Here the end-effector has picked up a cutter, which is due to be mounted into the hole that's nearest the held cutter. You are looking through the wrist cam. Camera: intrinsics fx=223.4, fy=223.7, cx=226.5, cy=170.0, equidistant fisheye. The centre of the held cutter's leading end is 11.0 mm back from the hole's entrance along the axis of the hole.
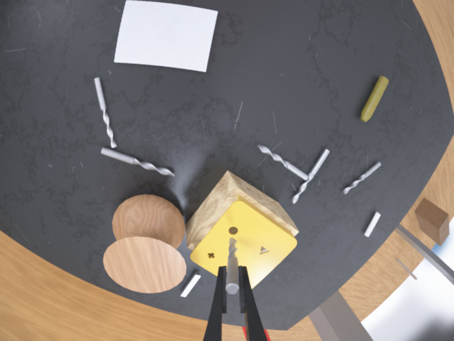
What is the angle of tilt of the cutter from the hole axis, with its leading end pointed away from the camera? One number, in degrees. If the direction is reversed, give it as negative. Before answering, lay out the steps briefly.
If it were straight, the cutter would be seen about 30° from end-on
It's seen about 20° from end-on
Its back end leans 30 - 20 = 10° toward the camera, so its leading end points away from the camera
=> +10
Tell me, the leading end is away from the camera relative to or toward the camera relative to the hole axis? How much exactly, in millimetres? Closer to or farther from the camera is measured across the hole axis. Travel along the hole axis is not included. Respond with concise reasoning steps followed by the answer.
Leading end at [233, 240], hole at [233, 230]
Gap along the axis ≈ 11.0 mm
Pushed straight in, it lands at [233, 234]
Its miss has a component of 3.2 px away from the camera
Scale that way ≈ 0.96 px/mm
Offset = 3.2 / 0.96 = 3.3 mm
=> Away, 3.3 mm
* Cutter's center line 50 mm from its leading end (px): [232, 265]
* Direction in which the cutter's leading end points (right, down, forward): [0.03, -0.03, 1.00]
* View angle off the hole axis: 28°
